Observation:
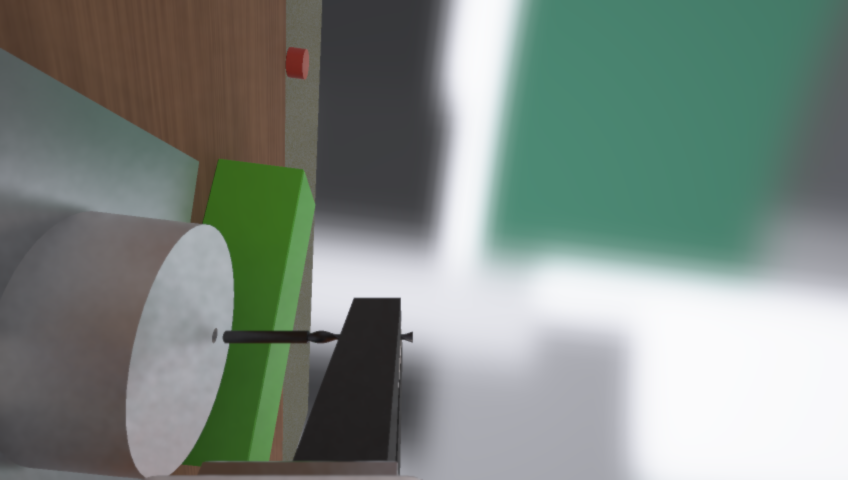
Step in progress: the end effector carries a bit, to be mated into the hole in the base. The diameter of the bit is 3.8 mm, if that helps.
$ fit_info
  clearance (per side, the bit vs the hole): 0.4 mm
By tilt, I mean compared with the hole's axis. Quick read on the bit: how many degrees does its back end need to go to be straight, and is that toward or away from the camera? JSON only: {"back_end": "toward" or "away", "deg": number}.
{"back_end": "away", "deg": 4}

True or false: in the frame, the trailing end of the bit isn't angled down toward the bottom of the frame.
True

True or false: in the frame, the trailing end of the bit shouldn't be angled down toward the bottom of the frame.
False

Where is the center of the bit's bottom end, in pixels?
[224, 336]

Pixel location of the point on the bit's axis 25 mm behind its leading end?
[310, 336]

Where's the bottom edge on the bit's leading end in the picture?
[224, 343]

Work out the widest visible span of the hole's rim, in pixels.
16

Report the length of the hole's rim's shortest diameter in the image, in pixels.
5

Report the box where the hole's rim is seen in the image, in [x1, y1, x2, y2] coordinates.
[211, 327, 217, 343]

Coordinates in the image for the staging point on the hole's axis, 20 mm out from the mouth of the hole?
[284, 343]

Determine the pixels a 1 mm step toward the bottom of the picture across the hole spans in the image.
3.5

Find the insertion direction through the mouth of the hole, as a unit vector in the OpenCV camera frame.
[-0.99, -0.12, -0.04]

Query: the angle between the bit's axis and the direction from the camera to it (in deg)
69

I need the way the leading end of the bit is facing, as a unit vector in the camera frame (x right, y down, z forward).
[-1.00, 0.00, 0.00]

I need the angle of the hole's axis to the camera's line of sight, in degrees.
72

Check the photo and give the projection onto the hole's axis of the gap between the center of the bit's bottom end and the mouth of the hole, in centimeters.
0.28

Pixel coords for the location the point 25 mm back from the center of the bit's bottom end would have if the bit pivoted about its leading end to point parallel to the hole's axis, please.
[311, 346]

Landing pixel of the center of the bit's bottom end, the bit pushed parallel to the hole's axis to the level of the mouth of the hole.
[214, 335]

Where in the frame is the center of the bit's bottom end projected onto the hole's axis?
[224, 336]
